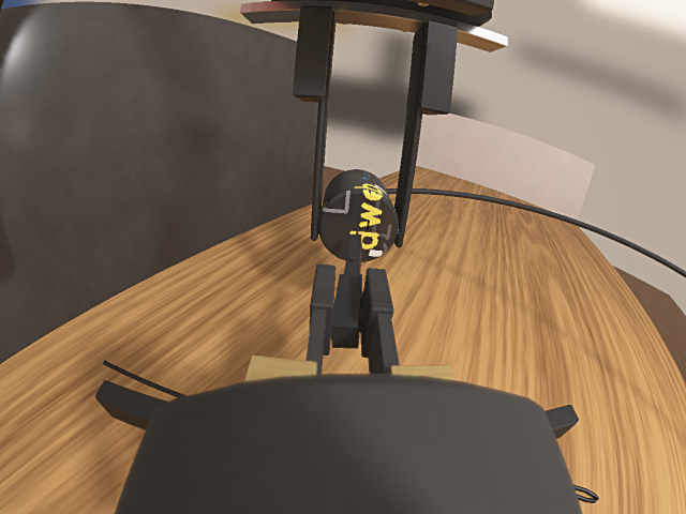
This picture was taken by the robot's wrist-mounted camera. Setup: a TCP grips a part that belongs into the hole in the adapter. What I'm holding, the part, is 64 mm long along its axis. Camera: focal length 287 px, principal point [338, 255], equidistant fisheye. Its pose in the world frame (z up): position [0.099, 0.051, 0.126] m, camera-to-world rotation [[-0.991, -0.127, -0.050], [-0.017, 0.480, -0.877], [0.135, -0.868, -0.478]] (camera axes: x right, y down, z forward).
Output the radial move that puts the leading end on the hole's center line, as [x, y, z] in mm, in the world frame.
[-5.3, 0.0, 1.7]
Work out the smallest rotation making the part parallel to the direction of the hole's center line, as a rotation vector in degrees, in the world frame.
[3, 0, 5]
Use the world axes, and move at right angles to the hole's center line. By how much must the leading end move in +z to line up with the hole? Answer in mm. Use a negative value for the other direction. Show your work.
Move right ≈ 5.6 mm, along [-0.96, 0.01, 0.28]
Move away from the camera ≈ -0.1 mm, along [-0.28, -0.03, -0.96]
z: 5.6 × 0.28 + -0.1 × -0.96 = 1.7 mm
Answer: 1.7
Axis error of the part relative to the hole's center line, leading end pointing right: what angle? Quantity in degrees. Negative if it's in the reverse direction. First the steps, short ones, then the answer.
Leading end at [357, 234]
50 mm back along its center line: [348, 305]
If it were straight, that would be at [362, 302]
The difference has a component of 14.7 px left
At about 3.09 px/mm, that's 14.7 / 3.09 = 4.8 mm
Its back end leans asin(4.8 / 50) = 6° that way, so its leading end points right
Answer: 6
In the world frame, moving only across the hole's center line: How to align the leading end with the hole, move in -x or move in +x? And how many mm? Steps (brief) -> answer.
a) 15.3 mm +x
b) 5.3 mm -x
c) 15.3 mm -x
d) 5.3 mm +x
Move right ≈ 5.6 mm, along [-0.96, 0.01, 0.28]
Move away from the camera ≈ -0.1 mm, along [-0.28, -0.03, -0.96]
x: 5.6 × -0.96 + -0.1 × -0.28 = -5.3 mm
Answer: b
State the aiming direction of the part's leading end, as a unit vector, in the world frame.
[-0.09, -0.99, 0.07]
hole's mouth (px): [368, 225]
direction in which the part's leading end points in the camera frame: [0.11, -0.53, 0.84]
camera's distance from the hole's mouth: 14.3 cm
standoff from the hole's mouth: 8.3 mm
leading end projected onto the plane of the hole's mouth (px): [356, 226]
